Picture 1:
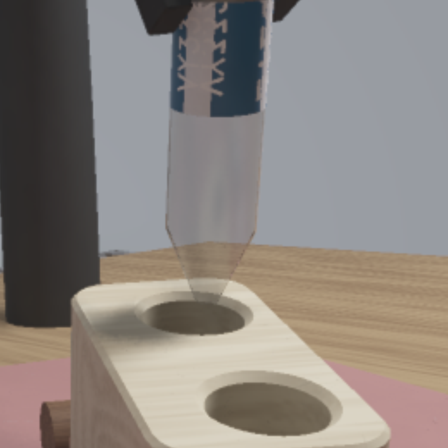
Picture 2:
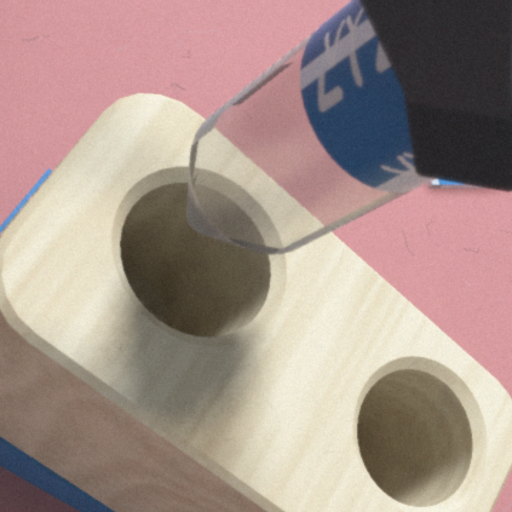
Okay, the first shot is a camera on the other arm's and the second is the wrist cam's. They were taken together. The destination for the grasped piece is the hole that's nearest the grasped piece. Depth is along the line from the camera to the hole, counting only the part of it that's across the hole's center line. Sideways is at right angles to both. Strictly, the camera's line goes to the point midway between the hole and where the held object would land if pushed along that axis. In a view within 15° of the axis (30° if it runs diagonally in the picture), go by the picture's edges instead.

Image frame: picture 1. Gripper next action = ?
Tilt the grasped piece's tail end 2° away from the camera, pivoting on its leading end. Move the grasped piece 3.2 mm left and 5.1 mm towards the camera. Then slide it straight in.
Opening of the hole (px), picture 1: (193, 312)
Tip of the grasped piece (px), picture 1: (206, 300)
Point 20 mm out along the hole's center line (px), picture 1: (197, 237)
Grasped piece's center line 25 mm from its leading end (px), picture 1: (211, 209)
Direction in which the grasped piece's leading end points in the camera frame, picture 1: [0.04, 0.92, 0.38]
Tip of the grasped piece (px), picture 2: (202, 217)
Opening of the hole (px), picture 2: (203, 256)
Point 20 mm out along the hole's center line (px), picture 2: (259, 217)
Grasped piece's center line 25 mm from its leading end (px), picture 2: (277, 169)
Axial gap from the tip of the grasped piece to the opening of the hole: 1.2 mm
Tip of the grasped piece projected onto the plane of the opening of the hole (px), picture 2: (199, 220)
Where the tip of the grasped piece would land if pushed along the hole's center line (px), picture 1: (206, 305)
